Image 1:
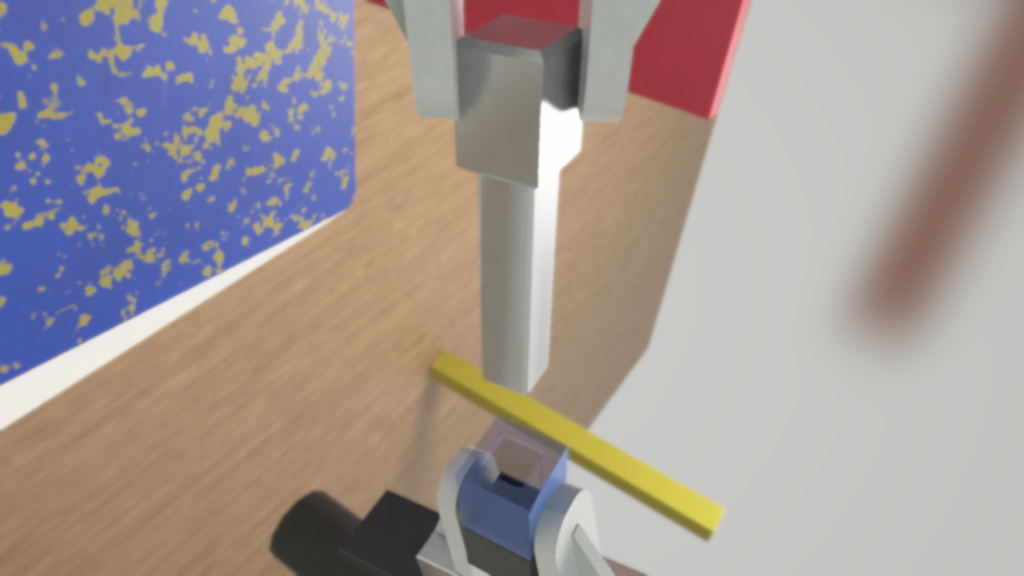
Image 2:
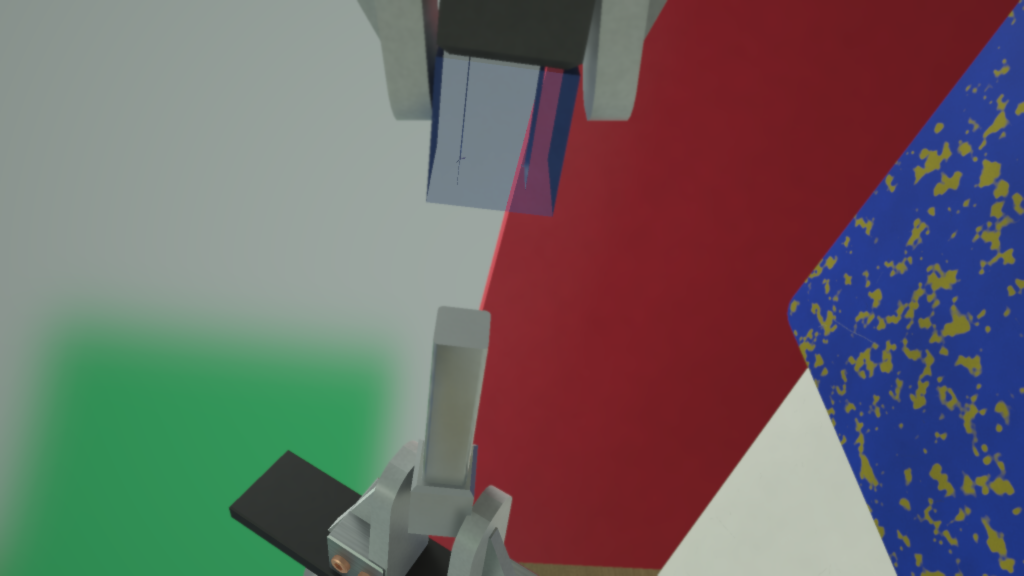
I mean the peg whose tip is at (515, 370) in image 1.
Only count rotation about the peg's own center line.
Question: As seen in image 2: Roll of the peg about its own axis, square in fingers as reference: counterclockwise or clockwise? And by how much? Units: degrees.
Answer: 27.7° counterclockwise

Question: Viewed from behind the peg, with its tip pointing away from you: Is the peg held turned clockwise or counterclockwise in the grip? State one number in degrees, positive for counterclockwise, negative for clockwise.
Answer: -27.7

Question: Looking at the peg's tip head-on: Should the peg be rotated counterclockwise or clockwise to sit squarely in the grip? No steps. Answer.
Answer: Clockwise
